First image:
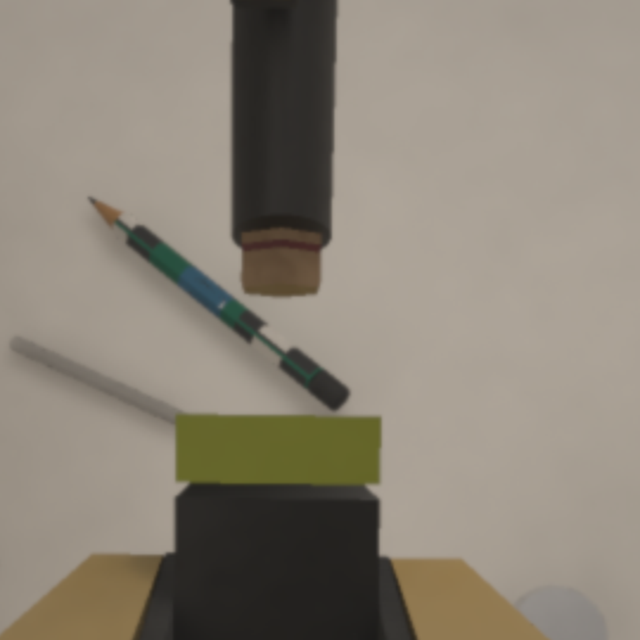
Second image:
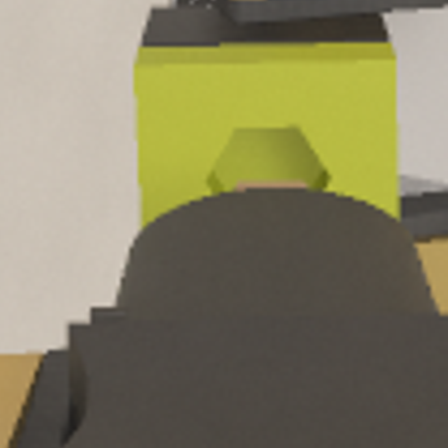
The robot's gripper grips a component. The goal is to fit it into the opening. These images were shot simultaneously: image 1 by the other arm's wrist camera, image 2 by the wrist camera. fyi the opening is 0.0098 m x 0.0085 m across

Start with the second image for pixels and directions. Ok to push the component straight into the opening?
Yes. It's lined up and straight, so slide it straight in.
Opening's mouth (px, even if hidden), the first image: (278, 419)
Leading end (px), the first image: (280, 290)
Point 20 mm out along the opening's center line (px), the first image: (280, 222)
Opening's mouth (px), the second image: (268, 179)
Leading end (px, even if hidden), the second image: (271, 232)
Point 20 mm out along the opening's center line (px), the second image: (269, 267)
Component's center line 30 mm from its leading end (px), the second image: (277, 410)
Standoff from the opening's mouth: 0.0130 m
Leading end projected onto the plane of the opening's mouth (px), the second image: (270, 178)
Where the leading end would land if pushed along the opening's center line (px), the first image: (279, 419)
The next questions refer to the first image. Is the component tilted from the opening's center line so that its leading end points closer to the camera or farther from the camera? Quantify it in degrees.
Farther, 0.2°
